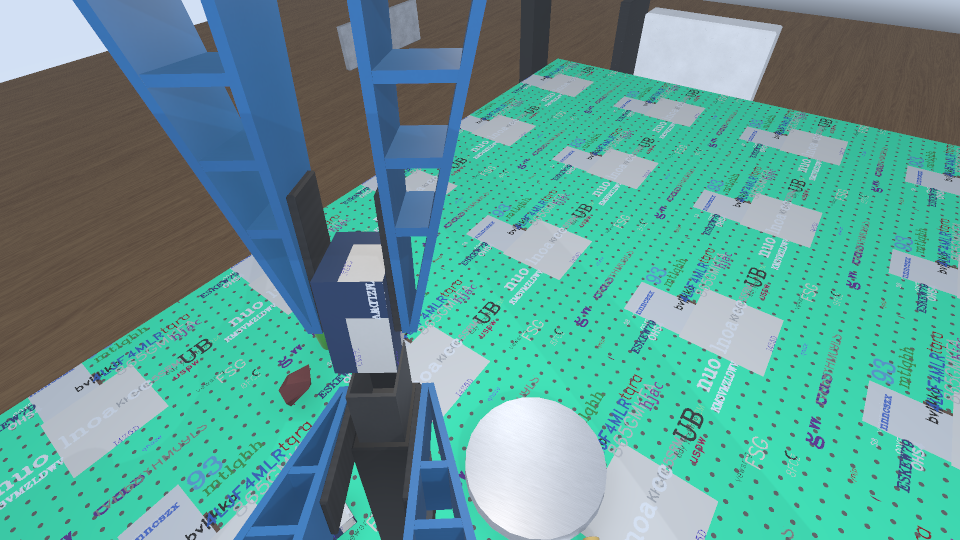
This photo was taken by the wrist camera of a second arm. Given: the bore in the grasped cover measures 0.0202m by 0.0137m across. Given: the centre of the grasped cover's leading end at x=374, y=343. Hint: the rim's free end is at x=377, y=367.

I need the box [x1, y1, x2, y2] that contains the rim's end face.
[345, 341, 405, 397]
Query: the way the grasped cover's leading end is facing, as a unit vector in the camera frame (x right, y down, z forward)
[0.01, 0.83, 0.56]
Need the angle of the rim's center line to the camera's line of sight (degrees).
43
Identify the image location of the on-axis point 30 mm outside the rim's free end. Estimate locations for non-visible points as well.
x=357, y=282
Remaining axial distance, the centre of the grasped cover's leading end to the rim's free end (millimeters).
6.6 mm
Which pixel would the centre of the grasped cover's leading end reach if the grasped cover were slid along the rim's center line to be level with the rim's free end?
x=378, y=359
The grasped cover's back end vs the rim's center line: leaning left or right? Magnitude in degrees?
1° right
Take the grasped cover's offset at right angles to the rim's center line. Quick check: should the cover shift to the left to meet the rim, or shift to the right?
It should shift to the left.
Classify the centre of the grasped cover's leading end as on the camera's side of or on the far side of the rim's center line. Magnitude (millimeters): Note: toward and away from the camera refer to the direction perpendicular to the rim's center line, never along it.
3.0 mm to the far side
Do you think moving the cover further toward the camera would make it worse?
No
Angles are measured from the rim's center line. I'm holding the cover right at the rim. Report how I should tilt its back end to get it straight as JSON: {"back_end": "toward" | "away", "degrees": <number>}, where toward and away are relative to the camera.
{"back_end": "toward", "degrees": 2}
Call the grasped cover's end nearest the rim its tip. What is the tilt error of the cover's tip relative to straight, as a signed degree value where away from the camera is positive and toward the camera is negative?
-2°
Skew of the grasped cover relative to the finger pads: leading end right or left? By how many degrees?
0°
